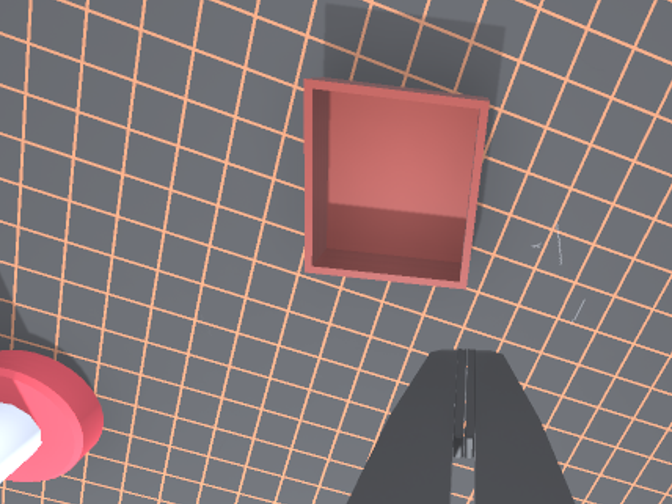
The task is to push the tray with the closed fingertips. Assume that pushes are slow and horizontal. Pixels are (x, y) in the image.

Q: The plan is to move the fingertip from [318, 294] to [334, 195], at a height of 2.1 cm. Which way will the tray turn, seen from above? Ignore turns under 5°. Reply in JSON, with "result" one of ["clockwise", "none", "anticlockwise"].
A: {"result": "clockwise"}
